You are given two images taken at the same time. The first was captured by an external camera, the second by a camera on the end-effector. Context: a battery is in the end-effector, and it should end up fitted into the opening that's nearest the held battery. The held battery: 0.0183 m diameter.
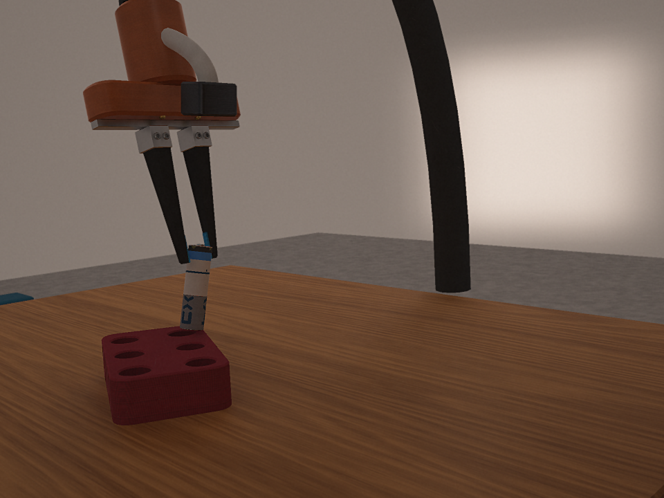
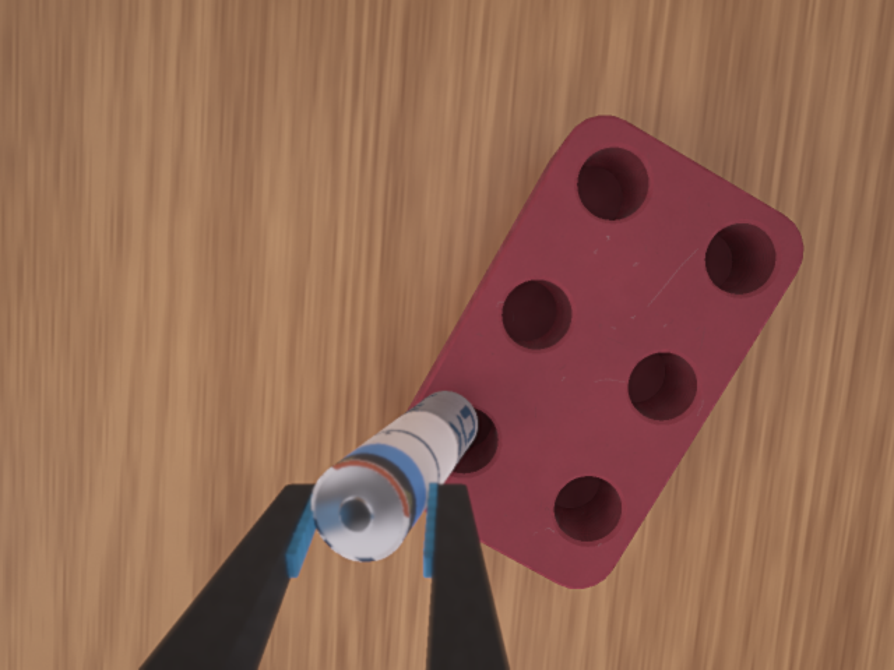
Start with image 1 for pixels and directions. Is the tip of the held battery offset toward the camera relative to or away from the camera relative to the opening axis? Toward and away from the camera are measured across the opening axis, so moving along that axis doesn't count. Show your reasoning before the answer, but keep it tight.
Image 1: tip at [191, 328], opening at [181, 332]
Image 2: tip at [446, 422], opening at [464, 441]
Let g be the gap along the axis, d the offset away from image 1's camera, and s the offset to the right in image 1
s ≈ 7.9 mm
In image 1 it looks 2.3 mm out along the axis: 0.97 g + 0.24 d = 2.3
In image 2 it looks -5.6 mm out along the axis: 0.27 g + 0.73 d - 0.62 s = -5.6
Solving: g = 2.9 mm, d = -2.0 mm
Answer: toward
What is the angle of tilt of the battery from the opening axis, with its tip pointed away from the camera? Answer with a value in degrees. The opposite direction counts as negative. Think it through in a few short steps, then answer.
If it were straight, the battery would be seen about 77° from end-on
It's seen about 85° from end-on
Its rear end leans 85 - 77 = 8° away from the camera, so its tip points toward the camera
Answer: -8
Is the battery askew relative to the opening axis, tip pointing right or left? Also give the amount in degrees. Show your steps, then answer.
Tip at [191, 328]
50 mm back along its center line: [198, 264]
If it were straight, that would be at [187, 265]
The difference has a component of 11.4 px right
At about 1.32 px/mm, that's 11.4 / 1.32 = 8.6 mm
Its rear end leans asin(8.6 / 50) = 10° that way, so its tip points left
Answer: 10 degrees left
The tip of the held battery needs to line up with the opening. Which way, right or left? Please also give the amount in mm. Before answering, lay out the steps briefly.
Tip at [191, 328], opening at [181, 332]
Gap along the axis ≈ 2.9 mm
Pushed straight in, it lands at [191, 332]
Its miss has a component of 10.4 px right
Scale that way ≈ 1.31 px/mm
Offset = 10.4 / 1.31 = 7.9 mm
Answer: 7.9 mm left
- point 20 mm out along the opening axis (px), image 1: [179, 307]
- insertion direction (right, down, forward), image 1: [0.04, 0.99, 0.14]
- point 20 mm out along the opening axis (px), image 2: [465, 462]
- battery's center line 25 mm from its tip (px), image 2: [422, 446]
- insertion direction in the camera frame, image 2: [0.00, -0.09, 1.00]
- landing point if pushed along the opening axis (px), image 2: [446, 419]
